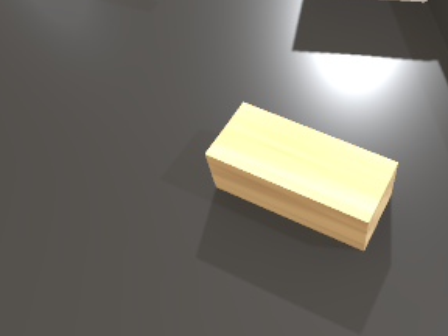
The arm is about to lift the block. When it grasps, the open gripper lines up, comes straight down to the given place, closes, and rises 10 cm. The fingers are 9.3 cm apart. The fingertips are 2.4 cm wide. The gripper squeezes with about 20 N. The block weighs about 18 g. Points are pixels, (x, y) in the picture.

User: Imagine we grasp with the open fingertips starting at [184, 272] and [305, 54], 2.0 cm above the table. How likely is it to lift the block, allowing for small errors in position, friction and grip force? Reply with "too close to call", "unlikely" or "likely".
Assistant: too close to call
